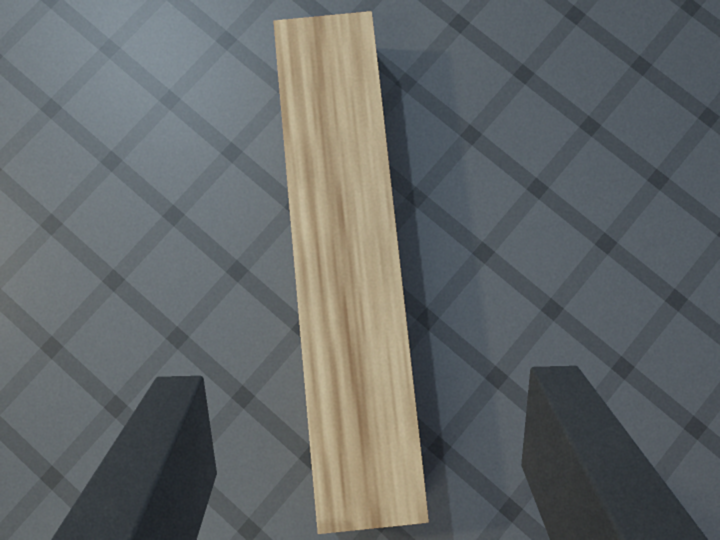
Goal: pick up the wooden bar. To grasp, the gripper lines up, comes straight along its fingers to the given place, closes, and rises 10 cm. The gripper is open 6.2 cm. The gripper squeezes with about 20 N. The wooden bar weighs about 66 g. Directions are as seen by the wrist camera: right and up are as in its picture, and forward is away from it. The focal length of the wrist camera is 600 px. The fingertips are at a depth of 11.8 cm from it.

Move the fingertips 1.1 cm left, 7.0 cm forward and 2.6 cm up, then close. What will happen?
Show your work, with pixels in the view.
Open fingertips: (231, 285) and (428, 280)
Their height above the table: 1.2 cm
Way in: clear.
The fingers overlap it by 2.0 cm from their tips.
Width at the pads: 3.0 cm
Once gripped, the pads press on it head-on.
Weight: about 66 g
Center of mass: (347, 262)
The pads can hold that.
Answer: It's held firmly, and lifts cleanly.

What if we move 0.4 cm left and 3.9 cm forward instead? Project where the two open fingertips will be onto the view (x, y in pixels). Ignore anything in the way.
(234, 388) and (470, 381)

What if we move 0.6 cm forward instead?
(218, 419) and (517, 411)
